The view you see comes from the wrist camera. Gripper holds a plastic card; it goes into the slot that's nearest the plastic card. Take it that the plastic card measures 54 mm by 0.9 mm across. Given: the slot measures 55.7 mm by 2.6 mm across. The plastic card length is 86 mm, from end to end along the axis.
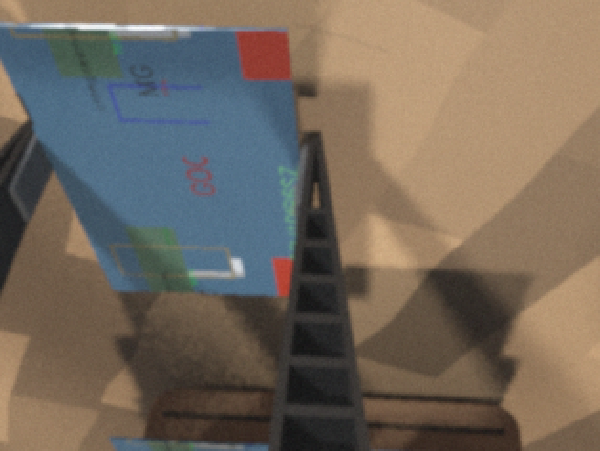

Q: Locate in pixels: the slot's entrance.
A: (239, 417)
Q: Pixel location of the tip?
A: (212, 292)
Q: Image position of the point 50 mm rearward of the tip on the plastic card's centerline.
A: (175, 166)
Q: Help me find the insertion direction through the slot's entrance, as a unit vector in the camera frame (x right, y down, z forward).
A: [-0.03, 0.65, 0.76]
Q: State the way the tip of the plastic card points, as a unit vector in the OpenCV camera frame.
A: [0.01, 0.66, 0.75]
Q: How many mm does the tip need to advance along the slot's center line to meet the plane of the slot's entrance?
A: 81.5 mm
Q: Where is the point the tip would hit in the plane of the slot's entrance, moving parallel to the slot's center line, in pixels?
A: (240, 415)
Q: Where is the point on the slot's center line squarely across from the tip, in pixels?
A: (212, 295)
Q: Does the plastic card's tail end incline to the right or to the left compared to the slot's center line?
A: Left
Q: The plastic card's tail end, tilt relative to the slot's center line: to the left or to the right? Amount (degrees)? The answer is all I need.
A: Left, 2 degrees
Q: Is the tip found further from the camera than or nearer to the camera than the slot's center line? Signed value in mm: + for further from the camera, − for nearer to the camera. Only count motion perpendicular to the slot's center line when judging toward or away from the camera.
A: +0.7
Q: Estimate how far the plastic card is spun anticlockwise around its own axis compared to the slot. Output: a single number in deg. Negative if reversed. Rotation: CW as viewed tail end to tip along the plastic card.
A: 0
